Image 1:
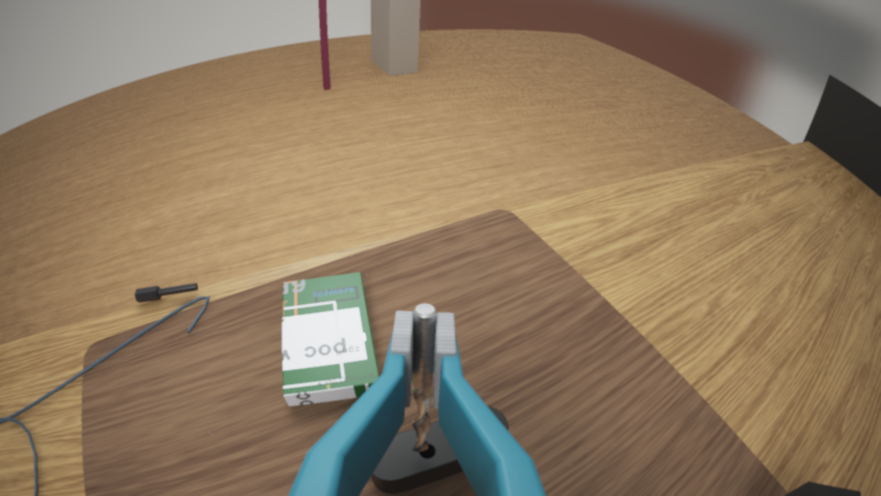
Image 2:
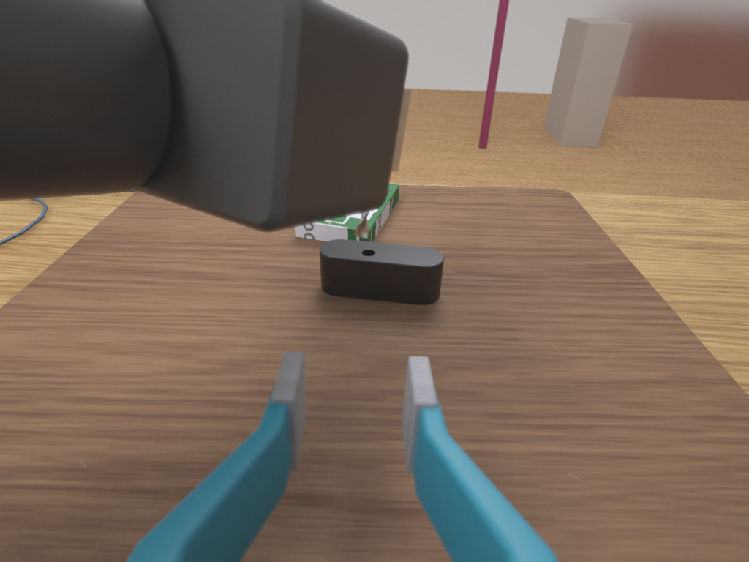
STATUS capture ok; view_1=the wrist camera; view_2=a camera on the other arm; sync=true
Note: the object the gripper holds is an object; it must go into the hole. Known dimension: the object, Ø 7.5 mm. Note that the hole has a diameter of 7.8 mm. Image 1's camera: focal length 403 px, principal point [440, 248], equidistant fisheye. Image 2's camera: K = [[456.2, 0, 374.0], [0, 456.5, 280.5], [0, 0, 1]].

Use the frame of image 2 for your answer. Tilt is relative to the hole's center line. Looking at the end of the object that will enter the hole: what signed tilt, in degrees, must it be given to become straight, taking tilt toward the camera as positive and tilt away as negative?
-13°
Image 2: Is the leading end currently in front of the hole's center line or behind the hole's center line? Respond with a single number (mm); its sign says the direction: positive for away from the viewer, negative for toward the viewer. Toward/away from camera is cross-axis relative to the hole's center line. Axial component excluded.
-1
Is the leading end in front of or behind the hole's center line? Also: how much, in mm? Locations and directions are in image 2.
In front, 1 mm
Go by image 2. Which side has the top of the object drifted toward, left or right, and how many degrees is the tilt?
Right, 8°
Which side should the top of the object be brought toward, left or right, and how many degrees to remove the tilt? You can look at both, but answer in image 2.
Left, 8°
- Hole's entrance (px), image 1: [427, 451]
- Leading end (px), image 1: [420, 448]
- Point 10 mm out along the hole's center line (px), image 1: [427, 443]
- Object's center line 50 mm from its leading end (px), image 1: [423, 368]
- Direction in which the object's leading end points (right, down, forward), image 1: [-0.05, 0.90, 0.44]
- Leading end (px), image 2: [361, 236]
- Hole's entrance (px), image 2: [368, 252]
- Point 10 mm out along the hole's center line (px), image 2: [368, 237]
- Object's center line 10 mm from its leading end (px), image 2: [363, 218]
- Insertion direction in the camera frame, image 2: [-0.02, 0.83, 0.55]
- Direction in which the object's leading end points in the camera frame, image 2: [-0.15, 0.93, 0.34]
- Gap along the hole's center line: 11 mm
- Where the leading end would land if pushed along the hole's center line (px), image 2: [361, 253]
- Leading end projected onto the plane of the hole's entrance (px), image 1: [420, 455]
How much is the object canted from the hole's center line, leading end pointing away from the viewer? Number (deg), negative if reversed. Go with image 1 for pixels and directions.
-15
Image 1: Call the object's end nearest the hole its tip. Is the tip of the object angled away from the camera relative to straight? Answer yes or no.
no
